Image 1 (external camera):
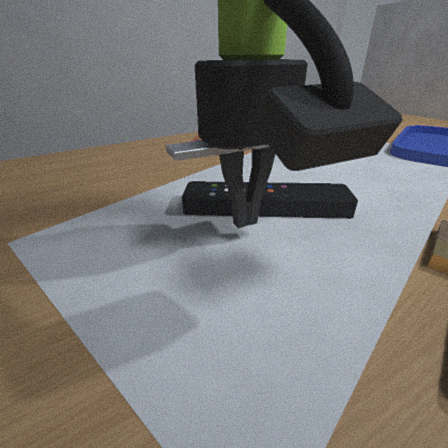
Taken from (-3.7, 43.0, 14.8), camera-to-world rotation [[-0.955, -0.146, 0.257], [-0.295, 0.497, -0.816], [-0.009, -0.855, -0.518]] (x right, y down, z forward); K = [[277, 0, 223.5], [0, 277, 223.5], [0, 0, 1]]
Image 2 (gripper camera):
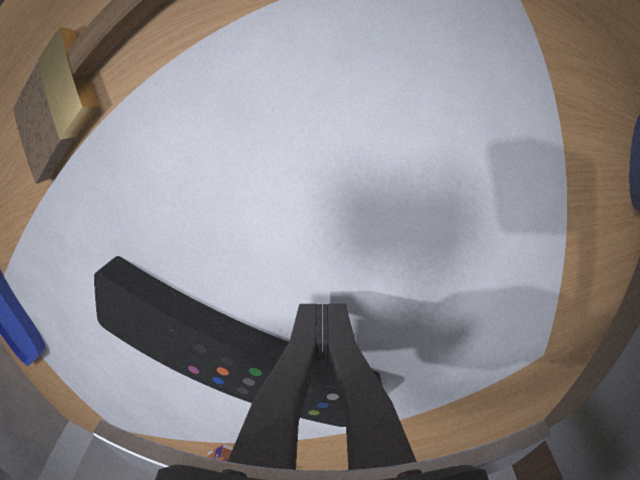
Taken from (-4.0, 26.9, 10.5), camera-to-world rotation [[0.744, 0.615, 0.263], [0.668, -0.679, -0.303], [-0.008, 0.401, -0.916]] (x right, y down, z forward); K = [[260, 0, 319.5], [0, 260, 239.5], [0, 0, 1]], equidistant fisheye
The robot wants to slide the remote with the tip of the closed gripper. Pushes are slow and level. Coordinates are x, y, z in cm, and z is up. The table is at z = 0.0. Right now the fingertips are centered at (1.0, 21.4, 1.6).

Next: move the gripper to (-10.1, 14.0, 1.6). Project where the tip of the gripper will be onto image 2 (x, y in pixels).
(87, 264)

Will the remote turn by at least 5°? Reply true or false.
false
